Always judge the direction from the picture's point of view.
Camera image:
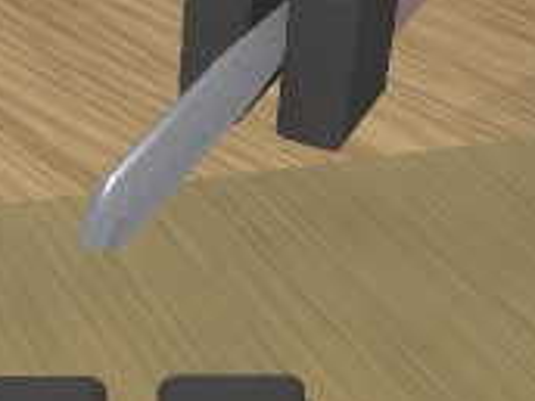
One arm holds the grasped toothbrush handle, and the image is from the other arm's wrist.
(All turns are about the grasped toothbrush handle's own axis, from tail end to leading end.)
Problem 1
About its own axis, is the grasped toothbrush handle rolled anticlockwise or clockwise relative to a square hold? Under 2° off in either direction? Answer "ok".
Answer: Clockwise
